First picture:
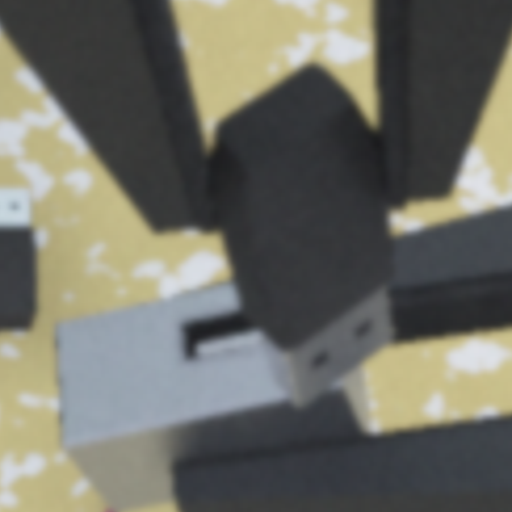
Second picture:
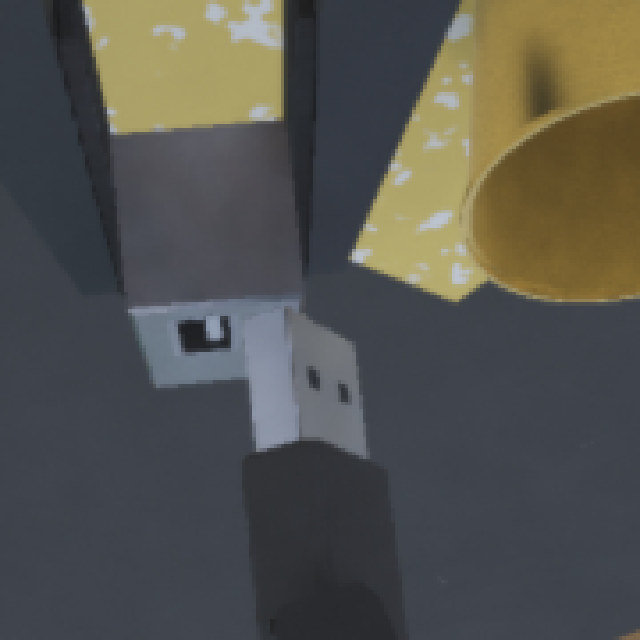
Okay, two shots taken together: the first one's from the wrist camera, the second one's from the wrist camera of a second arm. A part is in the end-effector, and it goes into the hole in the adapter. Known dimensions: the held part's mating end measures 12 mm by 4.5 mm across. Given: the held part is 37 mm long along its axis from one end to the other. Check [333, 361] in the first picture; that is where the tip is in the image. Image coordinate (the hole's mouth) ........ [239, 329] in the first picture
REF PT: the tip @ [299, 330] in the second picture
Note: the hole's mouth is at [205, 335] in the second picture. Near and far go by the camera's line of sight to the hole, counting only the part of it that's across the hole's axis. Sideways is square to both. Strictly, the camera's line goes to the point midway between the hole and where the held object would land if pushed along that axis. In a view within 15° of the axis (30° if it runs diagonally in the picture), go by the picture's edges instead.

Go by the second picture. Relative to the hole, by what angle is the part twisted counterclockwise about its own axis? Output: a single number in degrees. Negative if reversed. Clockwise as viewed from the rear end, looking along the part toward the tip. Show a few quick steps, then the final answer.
Across its tip, its midline runs from [277, 338] to [321, 323]
Matched to the hole, that would run from [273, 333] to [325, 328]
So it's rolled about 31° counterclockwise
Answer: 31
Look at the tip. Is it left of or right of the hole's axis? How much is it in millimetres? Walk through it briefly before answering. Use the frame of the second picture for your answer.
Tip at [299, 330], hole at [205, 335]
Gap along the axis ≈ 2.9 mm
Pushed straight in, it lands at [295, 298]
Its miss has a component of 93.9 px right
Scale that way ≈ 11.1 px/mm
Offset = 93.9 / 11.1 = 8.5 mm
Answer: right, 8.5 mm
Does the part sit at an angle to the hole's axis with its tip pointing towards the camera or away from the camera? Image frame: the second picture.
away
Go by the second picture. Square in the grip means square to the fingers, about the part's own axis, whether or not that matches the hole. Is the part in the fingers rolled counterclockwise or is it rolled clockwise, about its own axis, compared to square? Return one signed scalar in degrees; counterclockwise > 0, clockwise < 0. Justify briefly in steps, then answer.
Across its tip, its midline runs from [277, 338] to [321, 323]
Square in the fingers, that would run from [273, 333] to [325, 328]
So it's rolled about 31° counterclockwise
Answer: 31
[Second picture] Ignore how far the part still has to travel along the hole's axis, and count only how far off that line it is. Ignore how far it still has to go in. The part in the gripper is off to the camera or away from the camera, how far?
To the camera, 9.6 mm.
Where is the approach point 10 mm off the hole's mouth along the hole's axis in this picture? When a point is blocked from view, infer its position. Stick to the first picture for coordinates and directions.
[210, 275]
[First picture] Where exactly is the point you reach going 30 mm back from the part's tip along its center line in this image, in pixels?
[294, 167]
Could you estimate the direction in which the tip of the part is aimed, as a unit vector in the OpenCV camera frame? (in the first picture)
[0.03, 0.42, 0.91]
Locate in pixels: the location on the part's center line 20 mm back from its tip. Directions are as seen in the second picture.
[325, 553]
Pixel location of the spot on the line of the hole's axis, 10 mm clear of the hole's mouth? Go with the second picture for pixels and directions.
[216, 441]
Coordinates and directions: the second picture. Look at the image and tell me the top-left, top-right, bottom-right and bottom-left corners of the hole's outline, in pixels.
[175, 321], [229, 316], [231, 349], [183, 353]
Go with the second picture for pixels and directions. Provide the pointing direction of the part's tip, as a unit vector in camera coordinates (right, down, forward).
[-0.12, -0.97, 0.20]
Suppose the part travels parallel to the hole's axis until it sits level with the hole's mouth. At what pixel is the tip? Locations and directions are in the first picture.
[340, 376]
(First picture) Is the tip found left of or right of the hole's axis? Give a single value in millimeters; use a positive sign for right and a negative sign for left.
7.0
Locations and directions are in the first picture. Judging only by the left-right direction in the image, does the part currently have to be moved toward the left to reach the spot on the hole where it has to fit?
Yes
